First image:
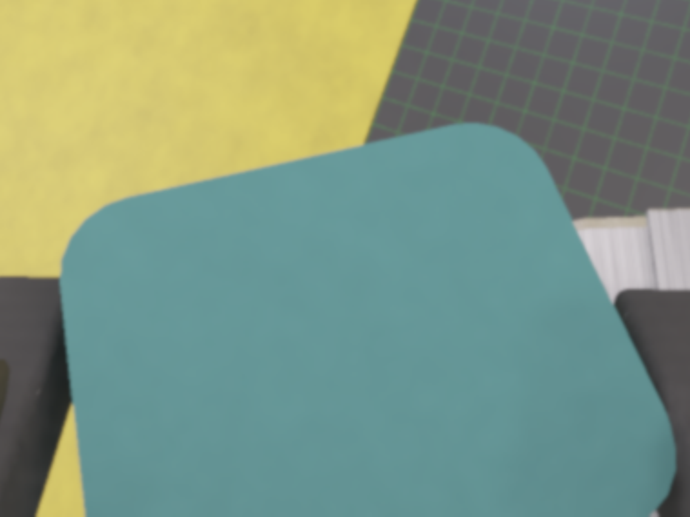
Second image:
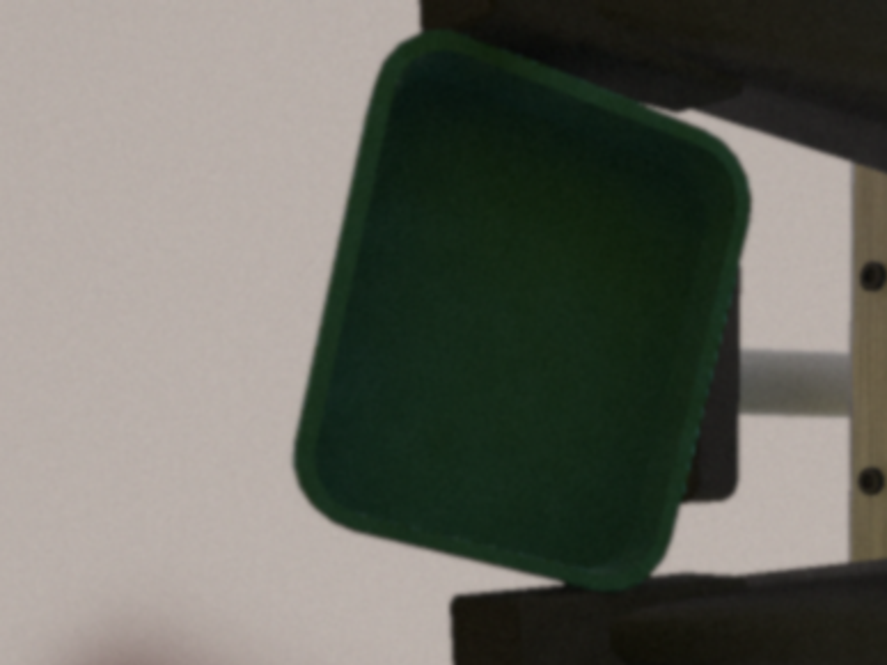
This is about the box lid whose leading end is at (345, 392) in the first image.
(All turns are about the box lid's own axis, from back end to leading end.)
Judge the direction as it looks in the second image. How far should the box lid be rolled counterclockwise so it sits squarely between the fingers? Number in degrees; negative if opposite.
15.7

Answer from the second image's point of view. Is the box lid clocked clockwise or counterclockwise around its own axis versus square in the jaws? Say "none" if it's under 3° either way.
Clockwise

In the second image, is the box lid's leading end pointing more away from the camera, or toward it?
Toward

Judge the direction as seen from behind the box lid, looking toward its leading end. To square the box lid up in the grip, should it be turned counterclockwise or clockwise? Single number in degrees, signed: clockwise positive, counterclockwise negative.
15.7

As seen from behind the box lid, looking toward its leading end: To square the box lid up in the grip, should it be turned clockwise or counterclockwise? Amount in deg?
15.7° clockwise
